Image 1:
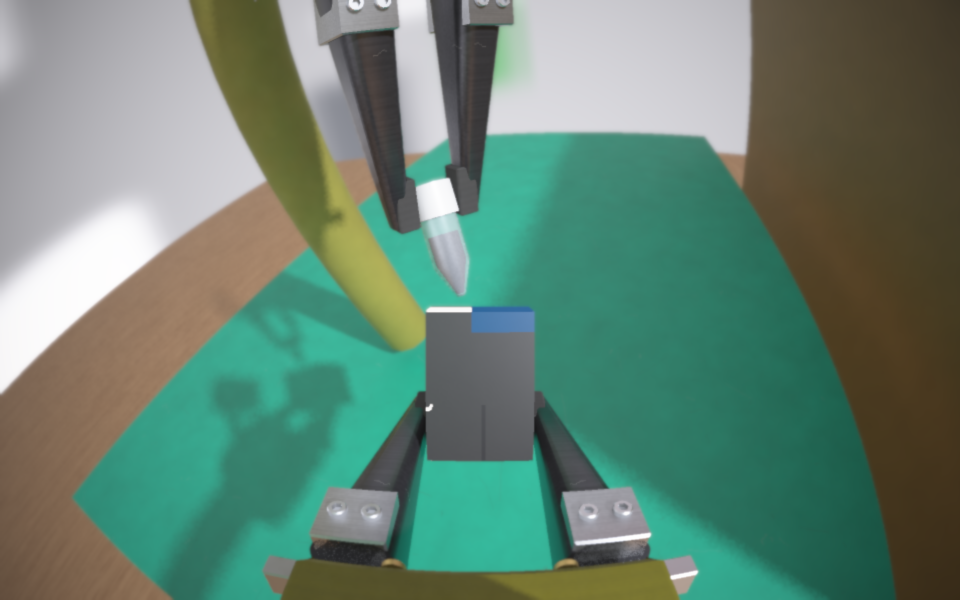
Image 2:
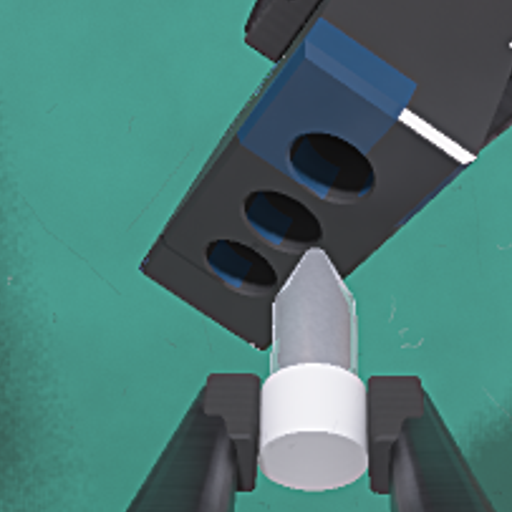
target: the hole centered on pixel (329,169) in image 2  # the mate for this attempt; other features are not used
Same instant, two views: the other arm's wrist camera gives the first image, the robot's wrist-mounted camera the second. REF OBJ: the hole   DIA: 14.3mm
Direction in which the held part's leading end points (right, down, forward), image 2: [0.00, -0.64, 0.77]
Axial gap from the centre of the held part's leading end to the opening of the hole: 0.0053 m

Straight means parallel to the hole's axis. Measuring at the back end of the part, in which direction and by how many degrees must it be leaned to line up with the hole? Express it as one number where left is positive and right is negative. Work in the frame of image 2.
+19°

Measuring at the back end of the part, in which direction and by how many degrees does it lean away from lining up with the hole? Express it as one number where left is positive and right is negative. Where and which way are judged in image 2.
-19°

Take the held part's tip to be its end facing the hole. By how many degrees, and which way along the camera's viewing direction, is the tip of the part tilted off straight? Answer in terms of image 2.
11° away from the camera

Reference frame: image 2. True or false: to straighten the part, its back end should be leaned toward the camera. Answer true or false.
false
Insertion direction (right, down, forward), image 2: [0.36, -0.65, 0.67]
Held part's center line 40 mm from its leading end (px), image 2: (313, 455)
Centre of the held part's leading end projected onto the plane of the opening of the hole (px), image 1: (461, 309)
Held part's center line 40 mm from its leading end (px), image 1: (428, 188)

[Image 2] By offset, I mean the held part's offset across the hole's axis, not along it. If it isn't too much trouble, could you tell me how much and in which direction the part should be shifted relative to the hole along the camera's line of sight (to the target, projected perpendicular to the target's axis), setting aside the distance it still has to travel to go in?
15.1 mm toward the camera

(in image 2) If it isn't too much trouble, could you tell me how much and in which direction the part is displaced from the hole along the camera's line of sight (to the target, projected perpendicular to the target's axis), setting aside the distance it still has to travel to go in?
15.1 mm away from the camera
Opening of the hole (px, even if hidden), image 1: (480, 308)
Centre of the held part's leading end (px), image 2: (315, 254)
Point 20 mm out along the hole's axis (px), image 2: (280, 260)
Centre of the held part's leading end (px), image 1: (461, 295)
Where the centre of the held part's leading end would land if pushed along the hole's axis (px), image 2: (327, 232)
